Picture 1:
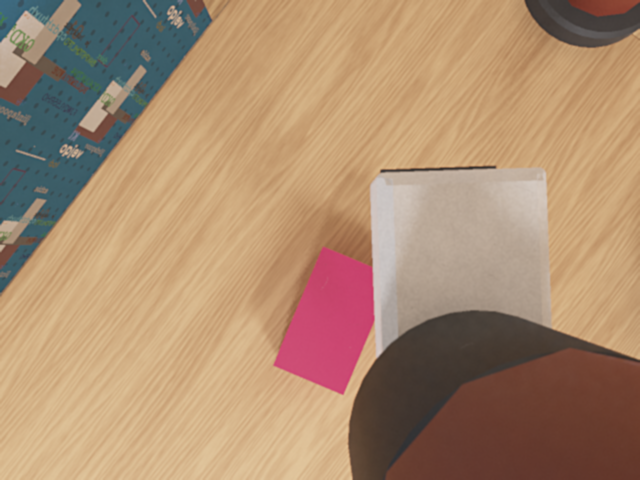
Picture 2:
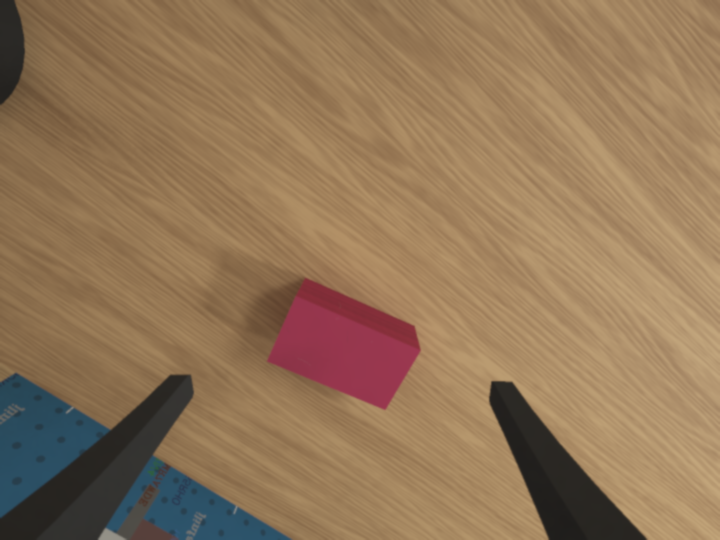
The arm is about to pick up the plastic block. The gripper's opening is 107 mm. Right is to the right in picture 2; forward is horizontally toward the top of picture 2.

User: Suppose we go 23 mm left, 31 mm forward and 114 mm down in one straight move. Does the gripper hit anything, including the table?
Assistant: Yes
